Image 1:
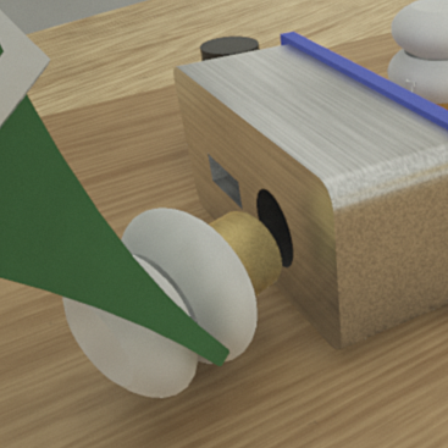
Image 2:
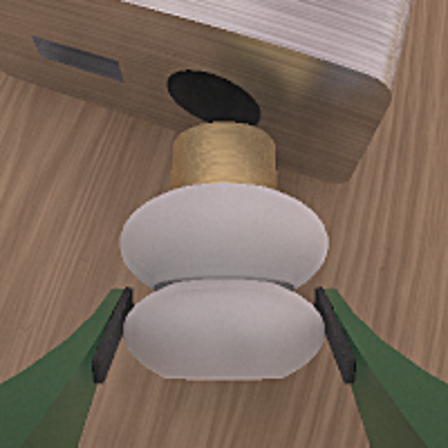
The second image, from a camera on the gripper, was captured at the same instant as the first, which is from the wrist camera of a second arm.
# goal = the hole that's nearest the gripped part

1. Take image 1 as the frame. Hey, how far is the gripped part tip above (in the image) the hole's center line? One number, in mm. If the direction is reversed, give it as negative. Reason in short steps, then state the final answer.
Leading end at (253, 247), hole at (274, 228)
Gap along the axis ≈ 9.7 mm
Pushed straight in, it lands at (283, 237)
Its miss has a component of 11.2 px toward the bottom of the picture
Scale that way ≈ 3.5 px/mm
Offset = 11.2 / 3.5 = 3.2 mm
Answer: -3.2
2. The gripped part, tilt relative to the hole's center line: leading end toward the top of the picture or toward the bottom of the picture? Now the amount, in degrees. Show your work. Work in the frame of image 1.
Leading end at (253, 247)
50 mm back along its center line: (104, 341)
If it were straight, that would be at (72, 306)
The difference has a component of 40.8 px toward the bottom of the picture
At about 4.13 px/mm, that's 40.8 / 4.13 = 9.9 mm
Its tail end leans asin(9.9 / 50) = 11° that way, so its leading end points toward the top of the picture
Answer: up, 11°
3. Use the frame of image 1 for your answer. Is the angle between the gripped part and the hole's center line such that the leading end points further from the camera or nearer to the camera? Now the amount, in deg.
further, 17°
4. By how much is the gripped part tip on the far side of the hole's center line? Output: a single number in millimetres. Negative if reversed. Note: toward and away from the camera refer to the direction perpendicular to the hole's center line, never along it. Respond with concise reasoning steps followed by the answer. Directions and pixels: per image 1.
Image 1: leading end at (253, 247), hole at (274, 228)
Image 2: leading end at (224, 144), hole at (213, 101)
Let g be the gap along the axis, d the offset away from image 1's camera, and s the offset downward in image 1
s ≈ 3.2 mm
In image 1 it looks 7.4 mm out along the axis: 0.94 g + 0.33 d = 7.4
In image 2 it looks 6.1 mm across the axis (right is positive): -0.71 d + 0.7 s = 6.1
Solving: g = 9.8 mm, d = -5.4 mm
Answer: -5.4
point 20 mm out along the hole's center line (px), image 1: (210, 249)
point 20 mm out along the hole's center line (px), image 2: (181, 174)
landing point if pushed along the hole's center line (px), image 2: (238, 108)
